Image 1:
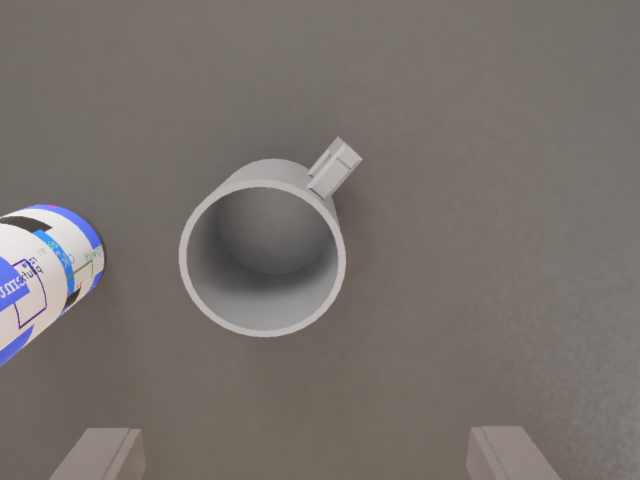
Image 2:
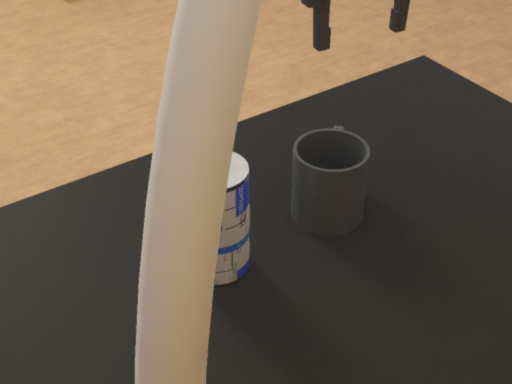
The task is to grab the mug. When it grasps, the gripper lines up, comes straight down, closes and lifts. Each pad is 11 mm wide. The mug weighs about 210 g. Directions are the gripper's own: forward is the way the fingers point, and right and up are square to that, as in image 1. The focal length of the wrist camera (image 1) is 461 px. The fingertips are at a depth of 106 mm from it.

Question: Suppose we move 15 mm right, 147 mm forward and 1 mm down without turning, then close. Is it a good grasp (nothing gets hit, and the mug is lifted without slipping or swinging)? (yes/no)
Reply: yes

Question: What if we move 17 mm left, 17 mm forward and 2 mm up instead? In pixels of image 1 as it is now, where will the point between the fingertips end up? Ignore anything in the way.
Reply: [241, 395]

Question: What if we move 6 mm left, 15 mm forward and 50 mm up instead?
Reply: [281, 220]
